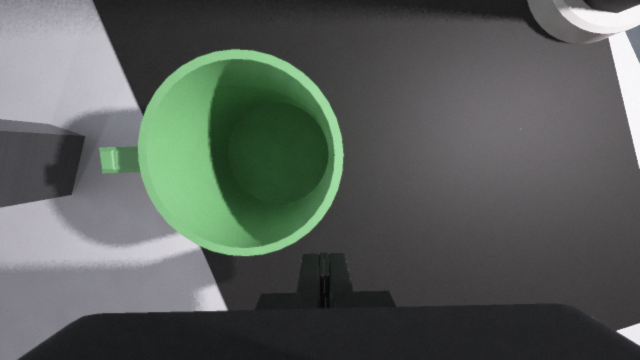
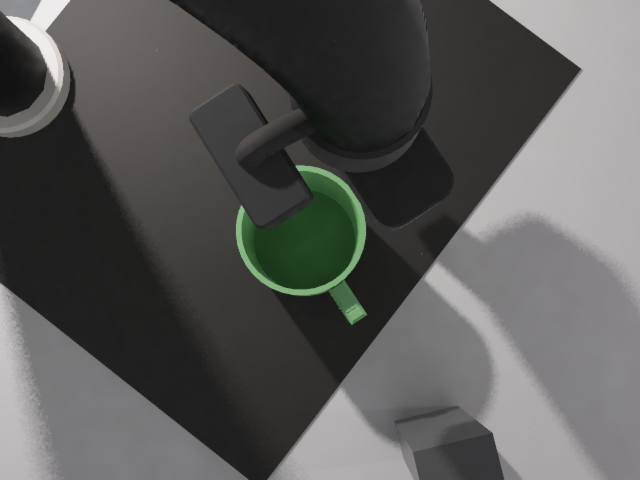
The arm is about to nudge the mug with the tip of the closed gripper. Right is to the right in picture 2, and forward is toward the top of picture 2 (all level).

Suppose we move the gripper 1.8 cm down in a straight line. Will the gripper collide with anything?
No
